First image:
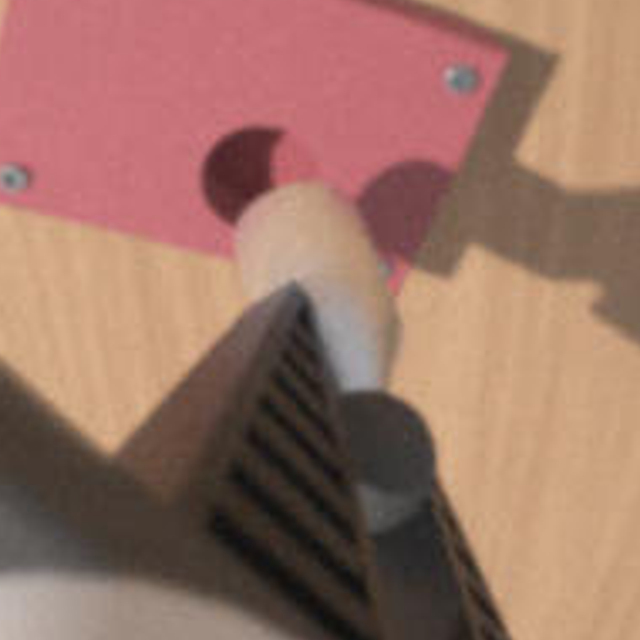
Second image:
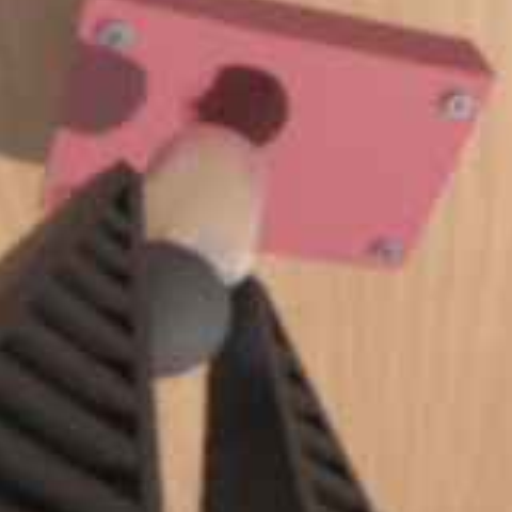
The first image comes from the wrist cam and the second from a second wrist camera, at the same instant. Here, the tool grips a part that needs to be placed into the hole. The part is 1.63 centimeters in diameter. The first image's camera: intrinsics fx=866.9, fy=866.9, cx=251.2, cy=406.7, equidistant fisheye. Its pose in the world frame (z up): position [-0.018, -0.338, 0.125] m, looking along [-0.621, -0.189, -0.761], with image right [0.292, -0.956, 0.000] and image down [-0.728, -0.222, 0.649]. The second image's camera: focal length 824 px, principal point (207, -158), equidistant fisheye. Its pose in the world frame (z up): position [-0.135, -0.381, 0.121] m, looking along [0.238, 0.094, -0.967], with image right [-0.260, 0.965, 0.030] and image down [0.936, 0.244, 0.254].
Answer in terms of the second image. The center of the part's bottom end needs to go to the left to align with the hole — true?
No

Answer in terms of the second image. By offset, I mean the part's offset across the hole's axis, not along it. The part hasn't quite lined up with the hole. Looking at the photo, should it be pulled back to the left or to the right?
It should be pulled back to the right.

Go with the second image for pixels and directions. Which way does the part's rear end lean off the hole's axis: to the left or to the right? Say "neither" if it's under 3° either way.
Left

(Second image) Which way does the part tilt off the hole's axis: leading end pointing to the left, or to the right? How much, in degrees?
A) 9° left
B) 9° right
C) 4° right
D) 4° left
B

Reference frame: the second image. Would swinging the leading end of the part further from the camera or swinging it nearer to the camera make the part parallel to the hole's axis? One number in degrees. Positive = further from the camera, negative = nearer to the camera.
-15

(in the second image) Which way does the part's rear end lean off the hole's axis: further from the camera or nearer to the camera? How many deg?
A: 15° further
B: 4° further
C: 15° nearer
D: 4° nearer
C

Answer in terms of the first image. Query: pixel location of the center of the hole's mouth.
(260, 180)

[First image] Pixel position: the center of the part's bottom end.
(297, 229)

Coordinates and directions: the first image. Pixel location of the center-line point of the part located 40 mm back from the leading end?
(379, 508)

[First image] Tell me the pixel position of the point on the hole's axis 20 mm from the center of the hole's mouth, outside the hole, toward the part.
(261, 250)

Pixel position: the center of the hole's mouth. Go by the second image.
(235, 110)

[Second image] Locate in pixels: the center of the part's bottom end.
(208, 178)

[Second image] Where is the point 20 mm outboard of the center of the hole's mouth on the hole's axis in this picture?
(244, 191)

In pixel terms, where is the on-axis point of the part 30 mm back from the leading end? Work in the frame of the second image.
(165, 287)

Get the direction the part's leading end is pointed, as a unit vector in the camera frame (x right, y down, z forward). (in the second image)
[0.15, -0.01, 0.99]

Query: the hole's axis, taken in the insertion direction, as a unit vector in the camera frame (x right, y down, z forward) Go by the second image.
[-0.03, -0.25, 0.97]

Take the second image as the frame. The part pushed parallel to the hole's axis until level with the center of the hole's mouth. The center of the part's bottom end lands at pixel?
(205, 115)

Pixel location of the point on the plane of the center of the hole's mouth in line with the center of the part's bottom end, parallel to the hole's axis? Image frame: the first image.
(292, 176)

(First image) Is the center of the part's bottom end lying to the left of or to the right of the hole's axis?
Right

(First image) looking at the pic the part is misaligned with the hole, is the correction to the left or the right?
to the left

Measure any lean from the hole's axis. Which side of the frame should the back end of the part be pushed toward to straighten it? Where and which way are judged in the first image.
Left

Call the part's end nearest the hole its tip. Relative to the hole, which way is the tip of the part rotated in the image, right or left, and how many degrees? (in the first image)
Left, 9 degrees
